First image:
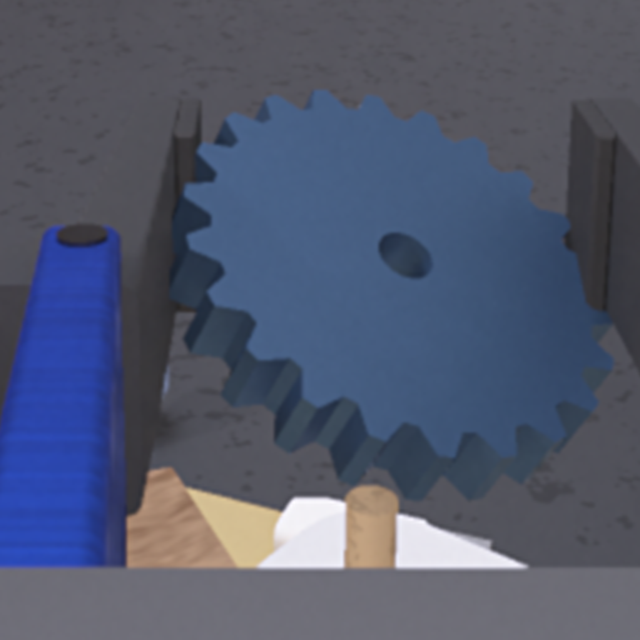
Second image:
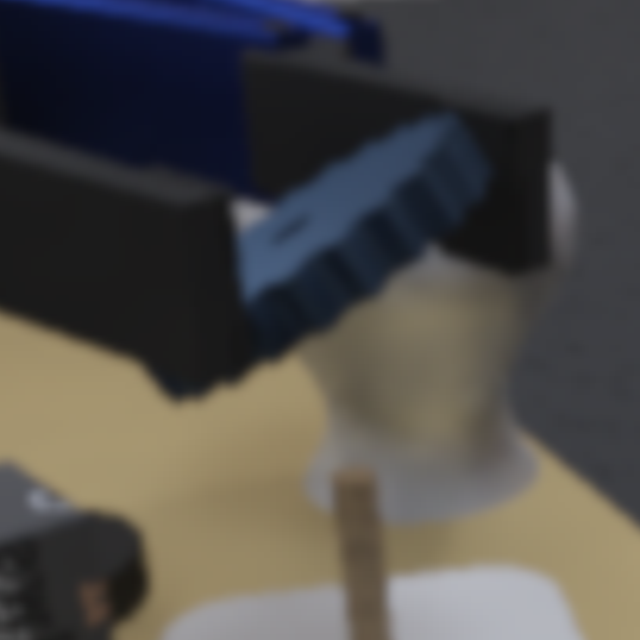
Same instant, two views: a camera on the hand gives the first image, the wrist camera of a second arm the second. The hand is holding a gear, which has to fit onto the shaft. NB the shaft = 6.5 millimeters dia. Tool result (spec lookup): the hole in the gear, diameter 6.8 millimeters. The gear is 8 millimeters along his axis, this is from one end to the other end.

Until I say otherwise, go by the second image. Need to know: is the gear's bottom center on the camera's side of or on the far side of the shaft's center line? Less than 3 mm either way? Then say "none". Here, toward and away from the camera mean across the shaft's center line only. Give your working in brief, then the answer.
The second image: bottom at [326, 281], shaft at [353, 474]
The first image: bottom at [377, 300], shaft at [371, 500]
Let g be the gap along the axis, d the offset away from the second image's camera, and s the offset to the right in the second image
s ≈ -0.8 mm
In the second image it looks 25.9 mm out along the axis: 0.92 g + 0.39 d = 25.9
In the first image it looks 22.5 mm out along the axis: 0.83 g - 0.45 d + 0.32 s = 22.5
Solving: g = 27.8 mm, d = 0.8 mm
Answer: none
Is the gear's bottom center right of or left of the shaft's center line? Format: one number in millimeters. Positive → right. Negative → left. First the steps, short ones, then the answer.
Bottom at [326, 281], shaft at [353, 474]
Gap along the axis ≈ 27.8 mm
Pushed straight on, it lands at [347, 473]
Its miss has a component of 5.8 px left
Scale that way ≈ 7.16 px/mm
Offset = 5.8 / 7.16 = 0.8 mm
Answer: -0.8
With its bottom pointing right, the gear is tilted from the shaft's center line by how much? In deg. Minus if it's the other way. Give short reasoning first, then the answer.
Bottom at [326, 281]
10 mm back along its center line: [281, 219]
If it were straight, that would be at [318, 207]
The difference has a component of 38.8 px left
At about 7.72 px/mm, that's 38.8 / 7.72 = 5.0 mm
Its back end leans asin(5.0 / 10) = 30° that way, so its bottom points right
Answer: 30
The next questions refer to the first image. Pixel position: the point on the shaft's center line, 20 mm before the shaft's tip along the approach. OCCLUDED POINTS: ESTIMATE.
[374, 354]
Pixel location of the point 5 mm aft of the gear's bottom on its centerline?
[394, 273]
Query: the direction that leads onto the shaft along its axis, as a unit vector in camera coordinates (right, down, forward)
[0.00, 0.95, 0.30]
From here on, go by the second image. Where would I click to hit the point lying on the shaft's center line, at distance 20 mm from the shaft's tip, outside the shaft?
[339, 338]
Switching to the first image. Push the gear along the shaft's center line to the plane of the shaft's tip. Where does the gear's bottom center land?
[372, 506]
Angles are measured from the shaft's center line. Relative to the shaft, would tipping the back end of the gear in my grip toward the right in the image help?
No
